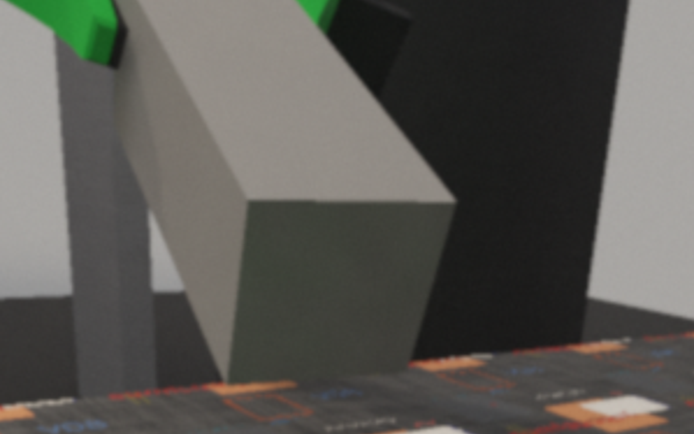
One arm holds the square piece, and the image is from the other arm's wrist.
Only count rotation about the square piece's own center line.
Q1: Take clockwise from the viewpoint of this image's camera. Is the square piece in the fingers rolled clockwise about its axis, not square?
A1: No
